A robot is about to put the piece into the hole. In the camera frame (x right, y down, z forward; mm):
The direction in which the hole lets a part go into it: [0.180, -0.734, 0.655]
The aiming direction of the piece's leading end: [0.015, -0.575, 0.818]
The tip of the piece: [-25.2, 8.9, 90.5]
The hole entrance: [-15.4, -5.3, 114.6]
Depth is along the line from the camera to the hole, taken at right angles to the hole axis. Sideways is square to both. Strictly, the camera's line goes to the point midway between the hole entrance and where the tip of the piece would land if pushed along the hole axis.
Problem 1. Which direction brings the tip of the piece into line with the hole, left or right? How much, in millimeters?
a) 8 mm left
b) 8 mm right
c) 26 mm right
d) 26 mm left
b
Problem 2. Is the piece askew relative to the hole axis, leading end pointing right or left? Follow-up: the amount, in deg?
left, 4°
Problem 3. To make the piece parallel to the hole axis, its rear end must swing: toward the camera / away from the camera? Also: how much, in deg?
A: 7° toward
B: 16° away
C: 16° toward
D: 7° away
B
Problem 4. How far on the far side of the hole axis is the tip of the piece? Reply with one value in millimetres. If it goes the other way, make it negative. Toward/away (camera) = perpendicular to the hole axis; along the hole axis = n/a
-6
